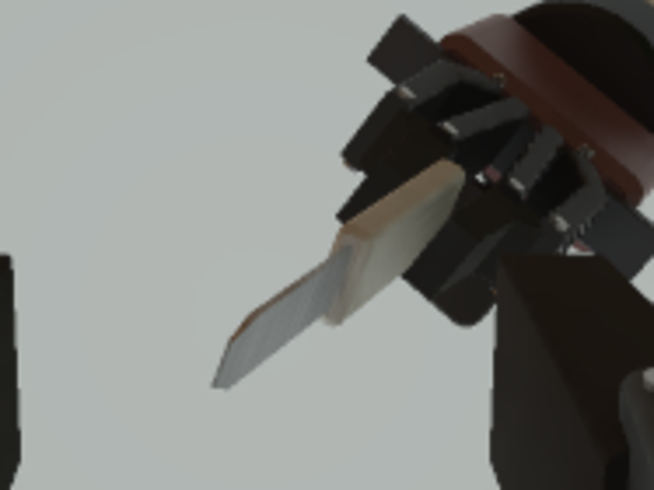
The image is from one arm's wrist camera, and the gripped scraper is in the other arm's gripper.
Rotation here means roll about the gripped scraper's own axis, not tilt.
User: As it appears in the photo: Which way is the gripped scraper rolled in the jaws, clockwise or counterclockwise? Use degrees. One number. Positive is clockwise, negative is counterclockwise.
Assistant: -15
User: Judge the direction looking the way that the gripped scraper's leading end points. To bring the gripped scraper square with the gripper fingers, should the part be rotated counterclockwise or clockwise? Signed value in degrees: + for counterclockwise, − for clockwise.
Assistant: 15
